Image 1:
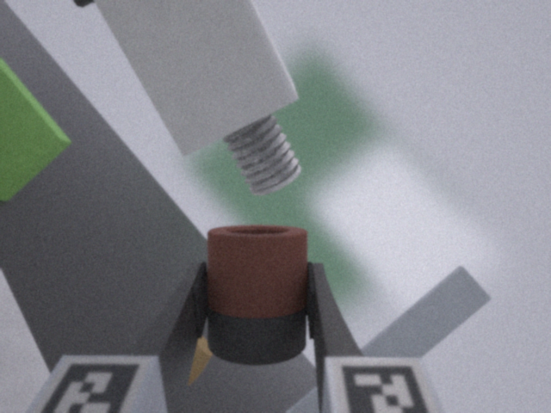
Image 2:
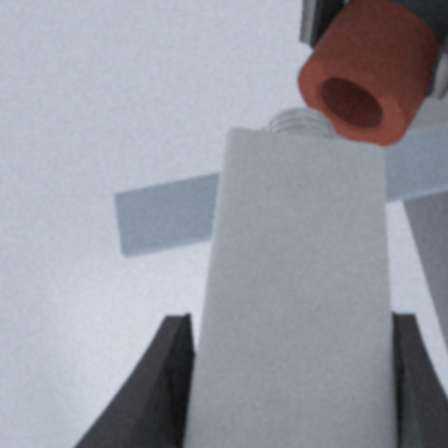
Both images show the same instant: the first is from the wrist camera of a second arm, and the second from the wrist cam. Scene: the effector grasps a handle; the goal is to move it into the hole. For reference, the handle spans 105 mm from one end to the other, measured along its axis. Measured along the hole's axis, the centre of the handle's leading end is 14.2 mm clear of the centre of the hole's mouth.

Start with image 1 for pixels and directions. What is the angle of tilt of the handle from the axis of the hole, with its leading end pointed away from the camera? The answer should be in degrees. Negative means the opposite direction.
20
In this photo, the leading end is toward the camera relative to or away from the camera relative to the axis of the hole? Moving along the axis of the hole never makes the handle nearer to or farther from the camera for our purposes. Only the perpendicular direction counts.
toward
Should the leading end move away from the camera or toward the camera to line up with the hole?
away
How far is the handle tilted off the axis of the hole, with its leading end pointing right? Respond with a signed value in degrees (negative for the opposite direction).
27
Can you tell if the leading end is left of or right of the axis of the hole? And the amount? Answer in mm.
right, 5.3 mm
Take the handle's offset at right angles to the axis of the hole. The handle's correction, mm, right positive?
-5.3 mm
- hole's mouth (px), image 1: (257, 230)
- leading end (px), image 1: (276, 181)
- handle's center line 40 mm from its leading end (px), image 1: (204, 41)
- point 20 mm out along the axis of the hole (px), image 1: (258, 160)
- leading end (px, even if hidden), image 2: (299, 133)
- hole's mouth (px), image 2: (349, 106)
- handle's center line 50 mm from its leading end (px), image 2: (291, 312)
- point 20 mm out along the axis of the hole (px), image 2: (308, 170)
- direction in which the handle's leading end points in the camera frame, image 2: [0.00, -0.68, 0.73]
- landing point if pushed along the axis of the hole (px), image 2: (329, 89)
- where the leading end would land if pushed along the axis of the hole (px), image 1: (276, 231)
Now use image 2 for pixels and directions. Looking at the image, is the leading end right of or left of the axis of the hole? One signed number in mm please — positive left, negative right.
6.1
